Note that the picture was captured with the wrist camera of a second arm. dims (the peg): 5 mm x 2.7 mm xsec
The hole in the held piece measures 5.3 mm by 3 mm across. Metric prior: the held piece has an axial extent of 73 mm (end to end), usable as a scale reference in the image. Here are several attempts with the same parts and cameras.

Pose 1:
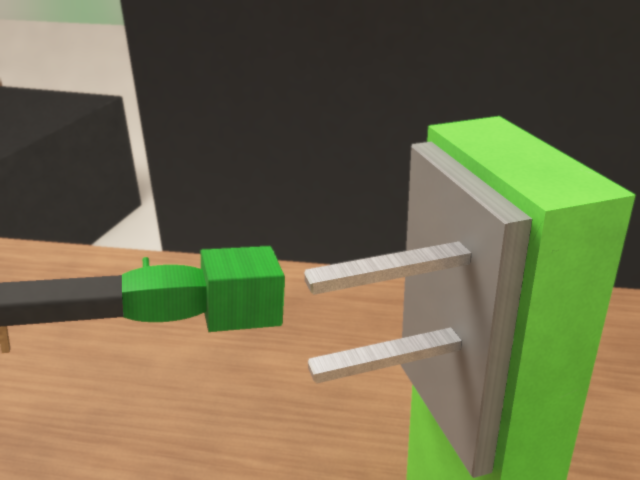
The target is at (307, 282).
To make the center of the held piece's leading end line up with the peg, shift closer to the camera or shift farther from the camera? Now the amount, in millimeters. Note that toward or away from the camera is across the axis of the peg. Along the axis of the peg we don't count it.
1.0 mm farther

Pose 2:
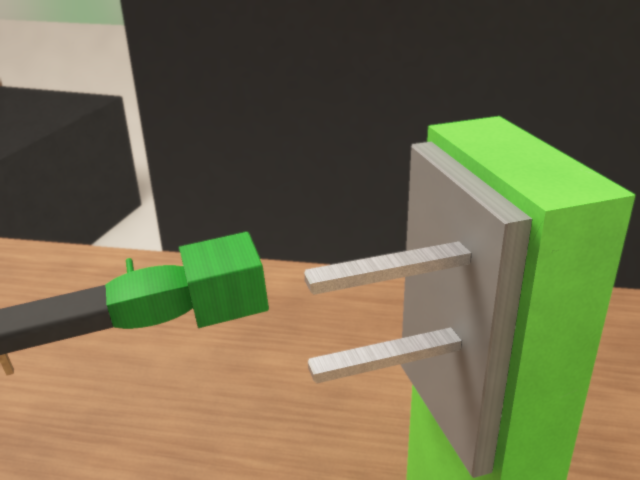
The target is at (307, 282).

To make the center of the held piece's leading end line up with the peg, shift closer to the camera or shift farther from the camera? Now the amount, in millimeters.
1.0 mm closer

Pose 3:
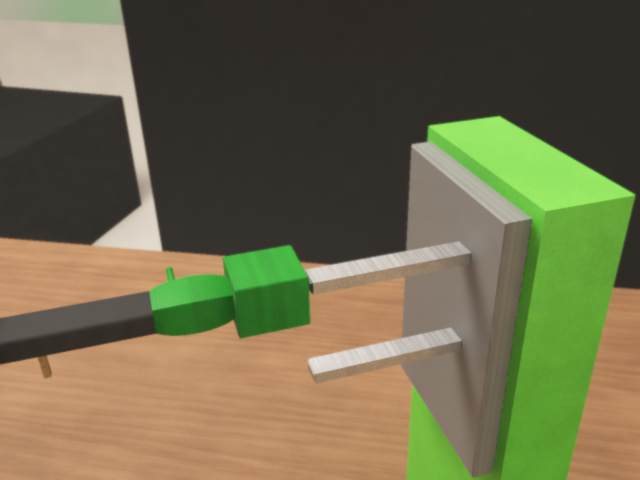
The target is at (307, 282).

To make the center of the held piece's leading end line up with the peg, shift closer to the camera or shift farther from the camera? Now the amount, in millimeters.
0.0 mm

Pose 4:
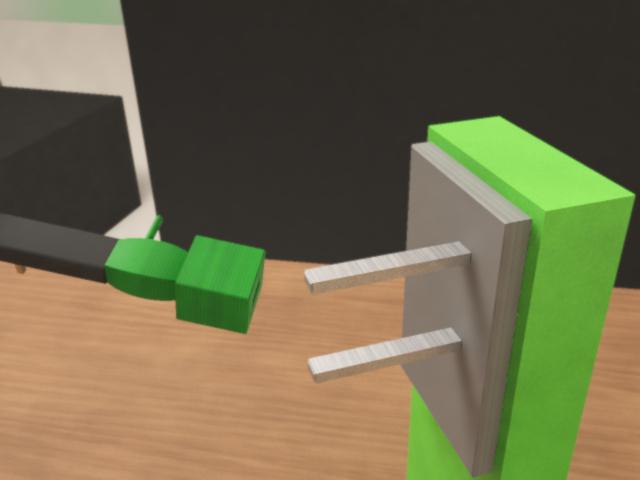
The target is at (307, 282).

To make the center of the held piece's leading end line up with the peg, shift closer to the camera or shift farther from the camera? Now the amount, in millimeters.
0.0 mm

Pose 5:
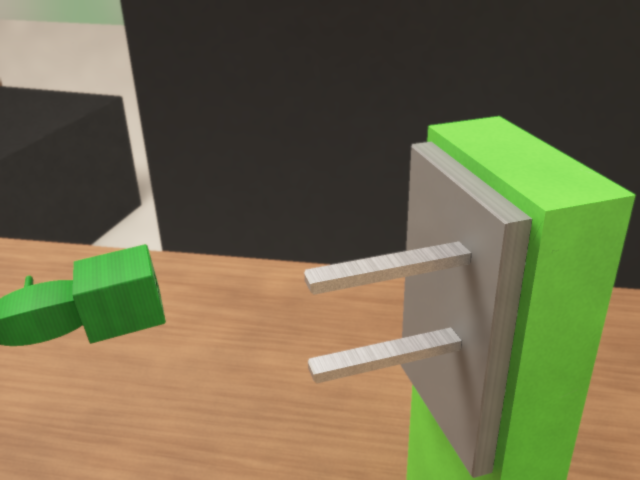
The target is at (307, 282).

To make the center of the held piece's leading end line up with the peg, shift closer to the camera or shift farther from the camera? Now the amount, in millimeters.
2.2 mm closer

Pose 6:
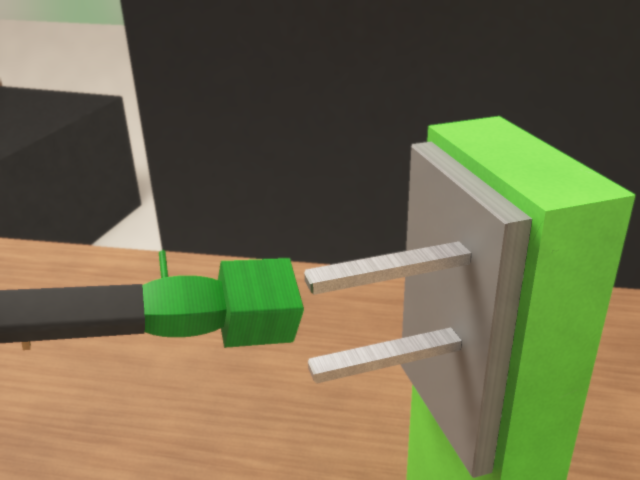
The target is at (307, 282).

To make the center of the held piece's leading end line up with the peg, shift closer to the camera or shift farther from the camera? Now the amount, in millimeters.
1.7 mm closer

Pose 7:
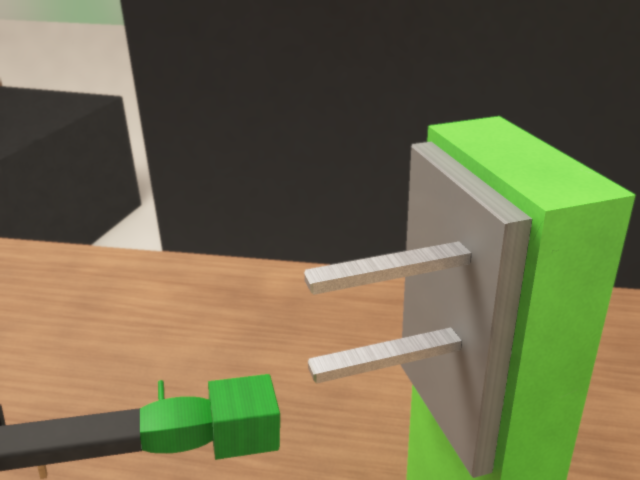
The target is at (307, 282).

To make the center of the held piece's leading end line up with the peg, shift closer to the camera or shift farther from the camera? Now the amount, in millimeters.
21.2 mm closer

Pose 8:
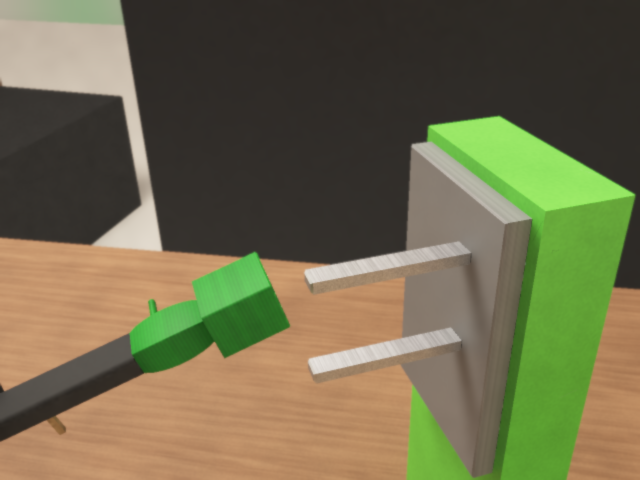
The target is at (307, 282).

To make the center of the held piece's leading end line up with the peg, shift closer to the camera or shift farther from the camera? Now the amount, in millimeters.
0.1 mm farther
